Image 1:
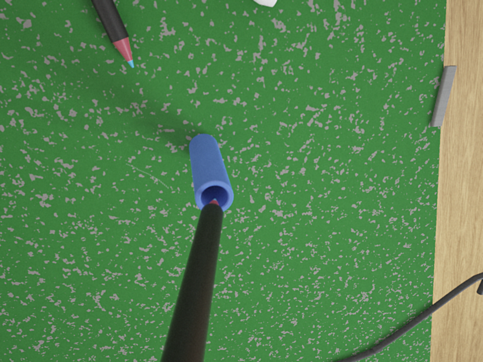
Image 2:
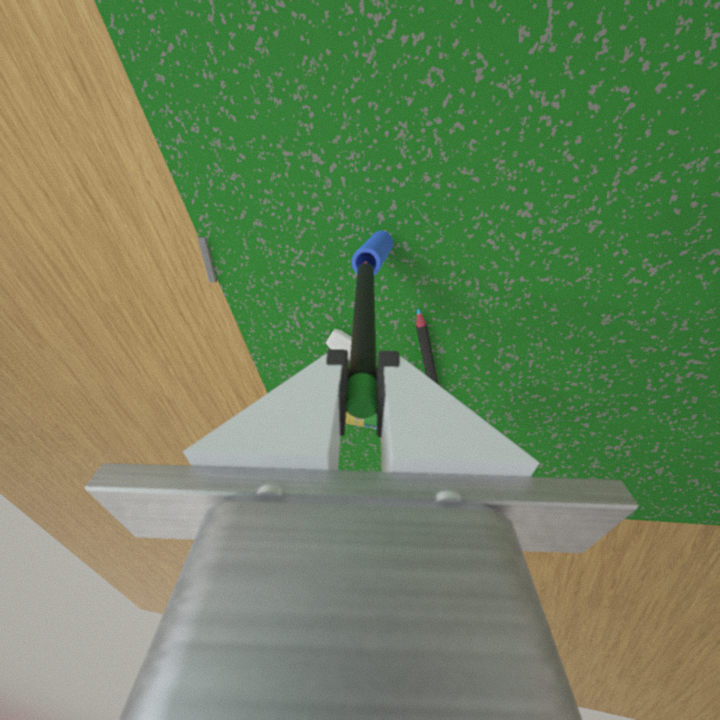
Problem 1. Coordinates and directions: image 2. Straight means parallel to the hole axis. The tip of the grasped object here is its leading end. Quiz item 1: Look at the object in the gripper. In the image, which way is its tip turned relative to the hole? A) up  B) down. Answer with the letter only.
A
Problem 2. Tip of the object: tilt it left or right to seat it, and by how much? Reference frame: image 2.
Right by 10.6°
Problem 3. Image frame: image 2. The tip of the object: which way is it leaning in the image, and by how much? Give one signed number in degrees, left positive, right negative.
10.6°
